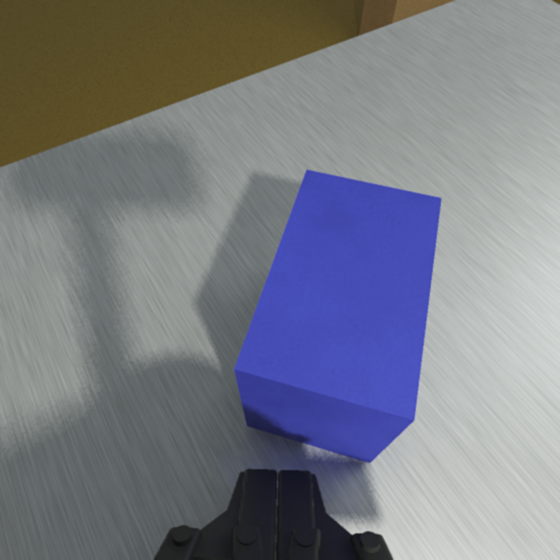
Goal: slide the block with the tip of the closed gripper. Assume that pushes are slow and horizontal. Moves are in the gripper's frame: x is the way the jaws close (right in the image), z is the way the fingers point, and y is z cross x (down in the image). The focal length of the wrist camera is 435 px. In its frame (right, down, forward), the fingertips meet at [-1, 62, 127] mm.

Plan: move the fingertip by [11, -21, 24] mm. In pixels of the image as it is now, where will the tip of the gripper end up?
[313, 388]

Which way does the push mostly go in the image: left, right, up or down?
up

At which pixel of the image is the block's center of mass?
[338, 318]

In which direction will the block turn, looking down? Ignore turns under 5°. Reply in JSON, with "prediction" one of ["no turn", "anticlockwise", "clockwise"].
{"prediction": "no turn"}
